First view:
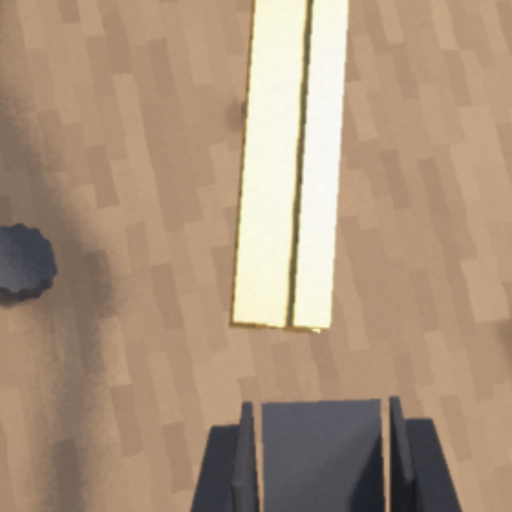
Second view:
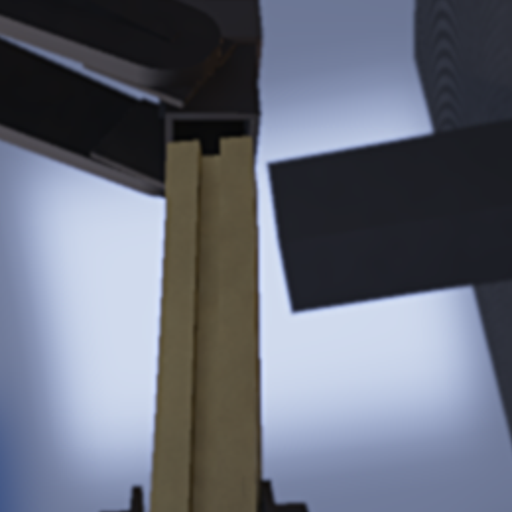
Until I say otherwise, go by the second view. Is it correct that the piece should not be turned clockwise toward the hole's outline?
No

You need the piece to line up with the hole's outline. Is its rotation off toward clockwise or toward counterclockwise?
It's off toward counterclockwise.

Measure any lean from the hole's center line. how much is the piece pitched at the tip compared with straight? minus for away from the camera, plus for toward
+5°

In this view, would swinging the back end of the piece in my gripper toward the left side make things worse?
Yes

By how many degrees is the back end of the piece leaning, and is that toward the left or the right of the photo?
2°, toward the left.

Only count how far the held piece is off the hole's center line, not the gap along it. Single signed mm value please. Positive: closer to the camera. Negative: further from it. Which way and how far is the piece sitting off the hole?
6.8

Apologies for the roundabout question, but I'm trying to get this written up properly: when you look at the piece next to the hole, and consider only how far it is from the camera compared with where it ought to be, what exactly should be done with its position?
Move it farther from the camera
